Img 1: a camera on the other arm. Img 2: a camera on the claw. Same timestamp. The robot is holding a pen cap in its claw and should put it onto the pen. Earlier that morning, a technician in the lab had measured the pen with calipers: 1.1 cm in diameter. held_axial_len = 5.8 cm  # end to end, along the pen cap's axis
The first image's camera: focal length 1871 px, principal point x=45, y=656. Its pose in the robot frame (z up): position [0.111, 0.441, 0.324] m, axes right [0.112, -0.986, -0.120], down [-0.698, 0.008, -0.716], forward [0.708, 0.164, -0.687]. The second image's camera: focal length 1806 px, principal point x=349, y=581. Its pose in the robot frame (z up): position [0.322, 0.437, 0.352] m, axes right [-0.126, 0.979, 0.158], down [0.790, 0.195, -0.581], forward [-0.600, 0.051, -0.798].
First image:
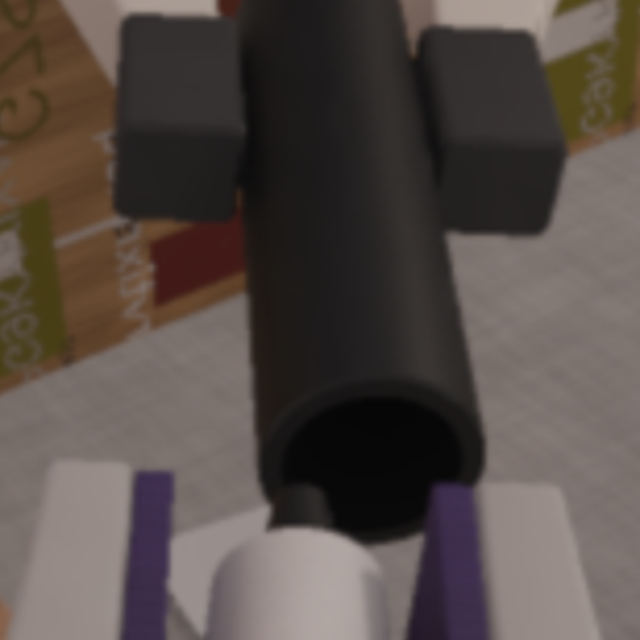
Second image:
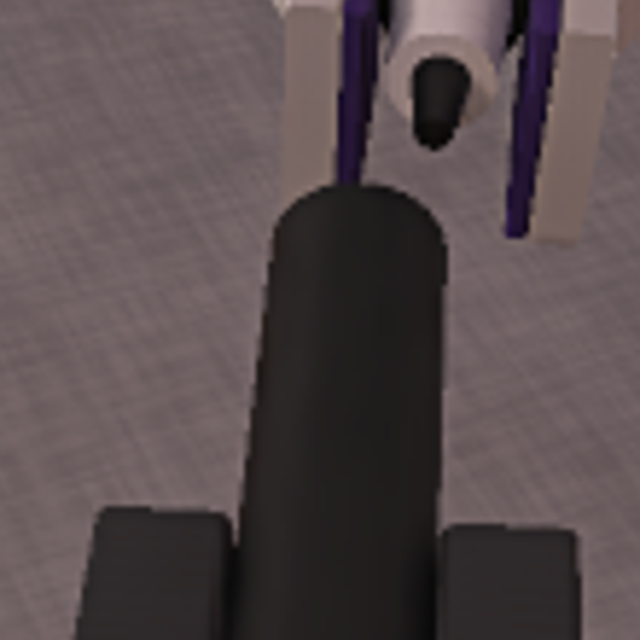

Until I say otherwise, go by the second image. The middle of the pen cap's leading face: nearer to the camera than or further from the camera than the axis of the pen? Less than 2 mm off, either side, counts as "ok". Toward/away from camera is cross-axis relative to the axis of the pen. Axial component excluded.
Further
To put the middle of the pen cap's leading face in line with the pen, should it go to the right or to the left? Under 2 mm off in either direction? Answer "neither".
Right
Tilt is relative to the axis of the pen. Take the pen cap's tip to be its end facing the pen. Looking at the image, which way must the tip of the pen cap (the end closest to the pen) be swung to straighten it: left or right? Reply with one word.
right
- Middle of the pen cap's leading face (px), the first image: x=371, y=466
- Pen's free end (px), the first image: x=299, y=505
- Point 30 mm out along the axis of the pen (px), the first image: x=306, y=226
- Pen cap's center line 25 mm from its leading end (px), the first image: x=344, y=249
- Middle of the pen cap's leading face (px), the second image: x=359, y=249
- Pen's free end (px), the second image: x=433, y=134
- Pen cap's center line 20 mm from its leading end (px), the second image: x=346, y=420
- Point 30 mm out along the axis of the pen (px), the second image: x=397, y=379
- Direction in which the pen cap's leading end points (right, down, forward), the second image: [0.05, -0.78, 0.62]
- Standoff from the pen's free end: 10.0 mm
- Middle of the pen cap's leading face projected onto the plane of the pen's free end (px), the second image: x=372, y=175
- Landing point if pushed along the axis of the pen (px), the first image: x=373, y=571
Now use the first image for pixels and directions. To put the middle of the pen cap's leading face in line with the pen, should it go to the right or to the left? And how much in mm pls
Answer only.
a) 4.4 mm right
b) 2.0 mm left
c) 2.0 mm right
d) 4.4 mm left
d
